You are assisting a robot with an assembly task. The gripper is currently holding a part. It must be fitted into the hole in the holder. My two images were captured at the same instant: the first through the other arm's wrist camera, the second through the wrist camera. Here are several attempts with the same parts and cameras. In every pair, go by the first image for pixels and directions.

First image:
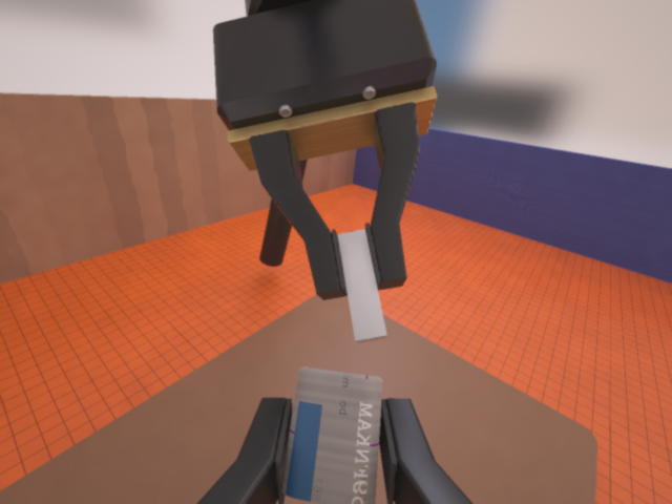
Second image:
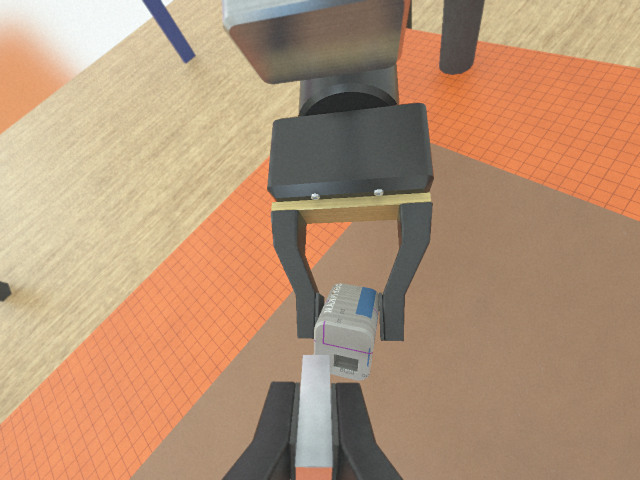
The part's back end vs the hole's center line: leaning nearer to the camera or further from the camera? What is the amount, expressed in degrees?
Further, 2.6°

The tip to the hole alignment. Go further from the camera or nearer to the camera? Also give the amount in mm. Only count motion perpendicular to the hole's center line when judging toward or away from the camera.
Further, 11.0 mm

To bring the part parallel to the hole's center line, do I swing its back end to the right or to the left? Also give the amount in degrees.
Right, 15.2°

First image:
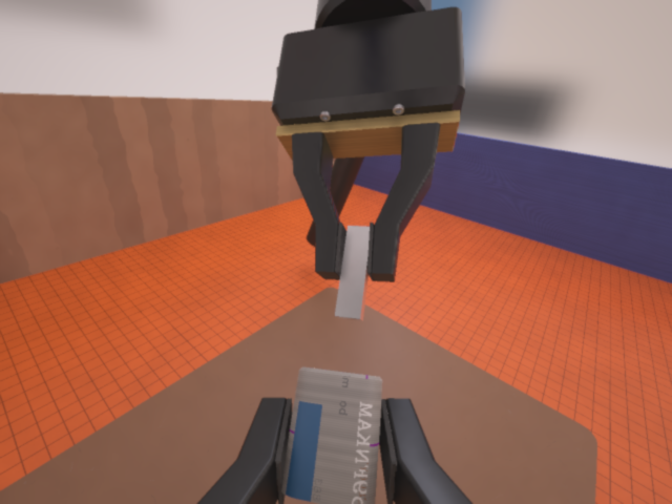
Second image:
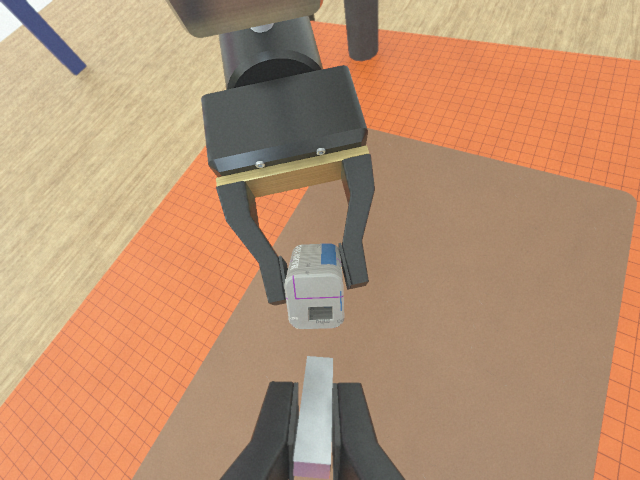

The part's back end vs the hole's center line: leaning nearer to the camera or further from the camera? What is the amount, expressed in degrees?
Nearer, 3.2°

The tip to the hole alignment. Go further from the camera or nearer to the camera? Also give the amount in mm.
Nearer, 9.1 mm

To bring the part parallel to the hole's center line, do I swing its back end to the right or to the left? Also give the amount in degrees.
Left, 1.6°

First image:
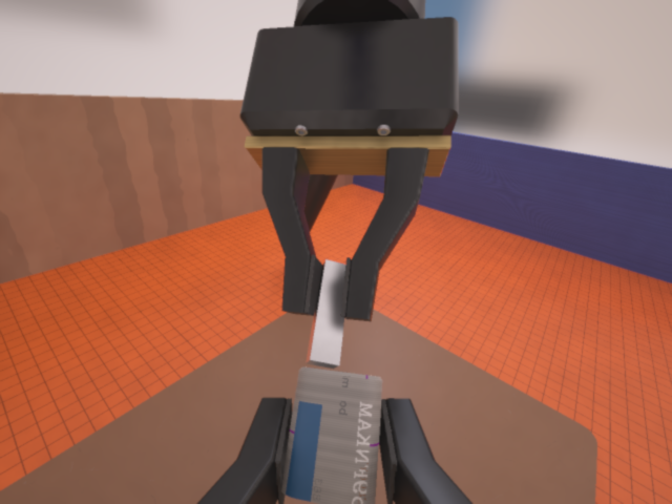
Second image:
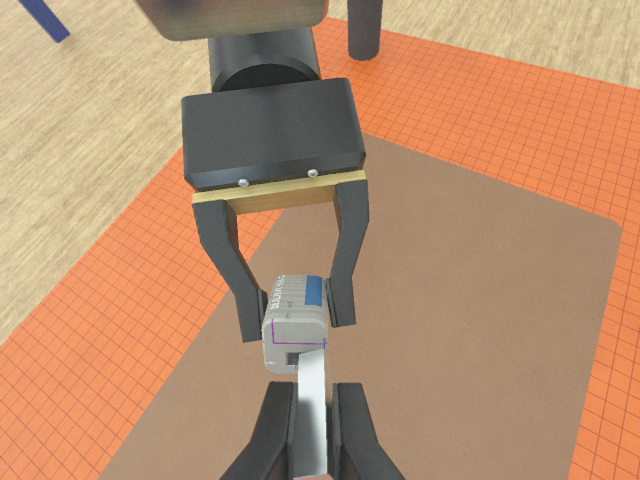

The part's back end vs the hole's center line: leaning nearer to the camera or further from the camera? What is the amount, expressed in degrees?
Further, 10.5°

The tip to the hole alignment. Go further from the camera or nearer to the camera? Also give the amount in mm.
Further, 3.3 mm

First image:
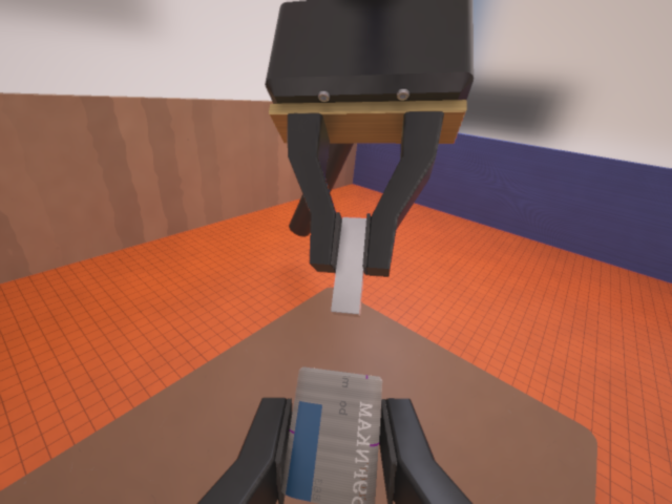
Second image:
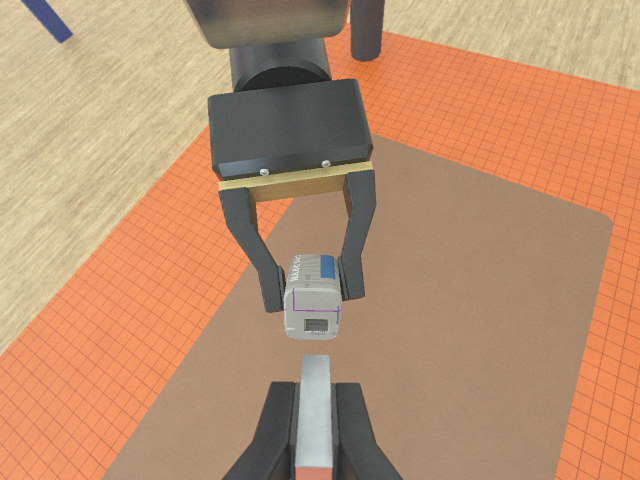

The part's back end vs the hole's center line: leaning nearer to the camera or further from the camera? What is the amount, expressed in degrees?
0.0°

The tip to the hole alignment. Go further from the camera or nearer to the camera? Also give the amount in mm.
0.0 mm

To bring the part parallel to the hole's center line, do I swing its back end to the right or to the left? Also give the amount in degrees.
0.0°

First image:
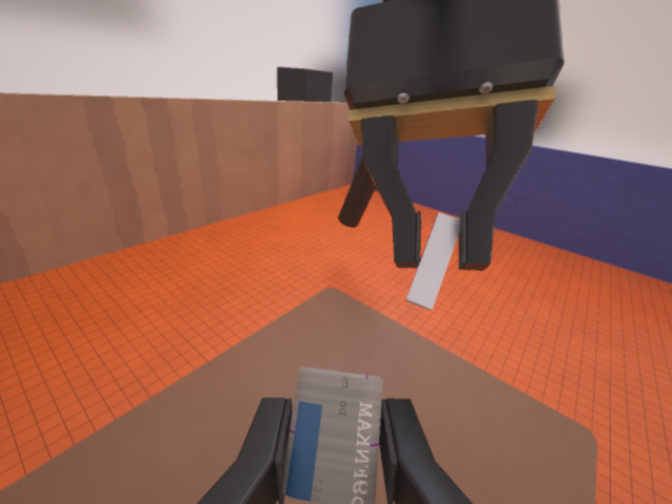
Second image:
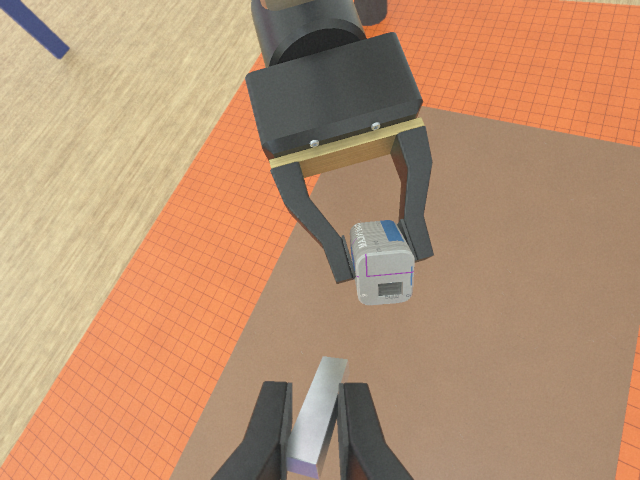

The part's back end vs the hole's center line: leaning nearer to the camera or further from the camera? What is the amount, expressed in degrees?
Nearer, 8.2°

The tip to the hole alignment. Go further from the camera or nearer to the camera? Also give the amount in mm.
Nearer, 12.2 mm

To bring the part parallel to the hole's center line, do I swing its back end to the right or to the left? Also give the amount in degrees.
Left, 17.1°

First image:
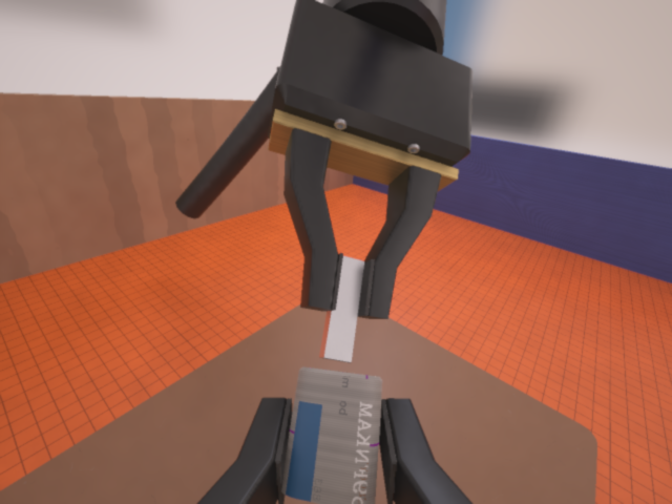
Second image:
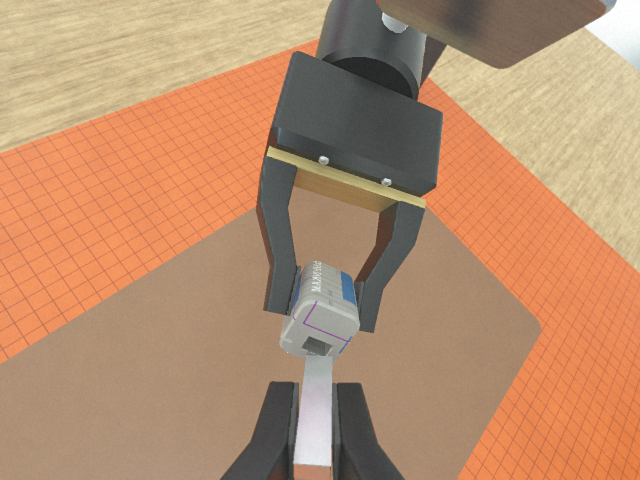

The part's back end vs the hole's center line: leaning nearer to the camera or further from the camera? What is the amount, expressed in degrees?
Nearer, 0.4°

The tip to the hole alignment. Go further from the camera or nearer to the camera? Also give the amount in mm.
Nearer, 3.5 mm

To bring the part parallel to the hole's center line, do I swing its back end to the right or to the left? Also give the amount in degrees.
Left, 2.1°
